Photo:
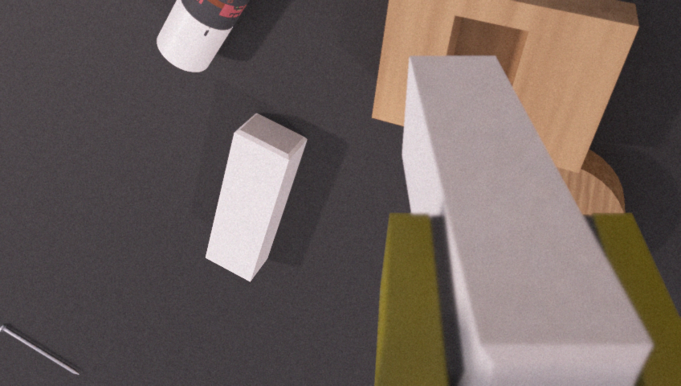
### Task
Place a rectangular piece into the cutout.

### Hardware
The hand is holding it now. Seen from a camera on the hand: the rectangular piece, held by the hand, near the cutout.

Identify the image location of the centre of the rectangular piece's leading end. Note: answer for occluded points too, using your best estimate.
[445, 105]
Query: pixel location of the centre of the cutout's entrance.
[479, 68]
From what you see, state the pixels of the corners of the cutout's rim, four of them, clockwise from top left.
[454, 15], [528, 31], [502, 118], [436, 101]
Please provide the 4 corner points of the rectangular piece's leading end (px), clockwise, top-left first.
[414, 59], [486, 59], [472, 146], [407, 146]
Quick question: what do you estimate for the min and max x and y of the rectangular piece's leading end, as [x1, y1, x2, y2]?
[407, 59, 486, 146]
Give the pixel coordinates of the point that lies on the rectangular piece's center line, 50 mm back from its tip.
[505, 297]
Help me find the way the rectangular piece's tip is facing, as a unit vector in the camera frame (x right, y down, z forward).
[0.00, -0.59, 0.81]
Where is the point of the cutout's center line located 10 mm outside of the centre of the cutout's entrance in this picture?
[472, 83]
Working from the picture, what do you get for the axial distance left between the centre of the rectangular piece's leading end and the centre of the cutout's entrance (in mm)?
42.9 mm
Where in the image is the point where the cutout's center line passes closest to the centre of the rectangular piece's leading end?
[444, 144]
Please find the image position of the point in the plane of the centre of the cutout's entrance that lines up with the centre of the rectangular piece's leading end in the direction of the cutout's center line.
[481, 35]
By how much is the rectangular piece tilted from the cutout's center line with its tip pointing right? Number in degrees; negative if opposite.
-20
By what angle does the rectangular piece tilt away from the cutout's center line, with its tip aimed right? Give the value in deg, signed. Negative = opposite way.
-20
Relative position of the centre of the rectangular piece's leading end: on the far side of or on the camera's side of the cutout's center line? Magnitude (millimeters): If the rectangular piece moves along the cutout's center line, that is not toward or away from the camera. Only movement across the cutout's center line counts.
Camera's side, 7.9 mm
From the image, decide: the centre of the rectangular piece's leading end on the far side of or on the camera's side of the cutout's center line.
Camera's side
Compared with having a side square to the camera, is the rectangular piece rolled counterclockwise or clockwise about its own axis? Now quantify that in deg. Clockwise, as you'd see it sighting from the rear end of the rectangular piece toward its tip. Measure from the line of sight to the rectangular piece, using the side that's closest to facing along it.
Clockwise, 21 degrees
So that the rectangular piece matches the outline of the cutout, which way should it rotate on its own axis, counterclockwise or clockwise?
Clockwise
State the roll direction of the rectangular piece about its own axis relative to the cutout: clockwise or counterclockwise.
Counterclockwise
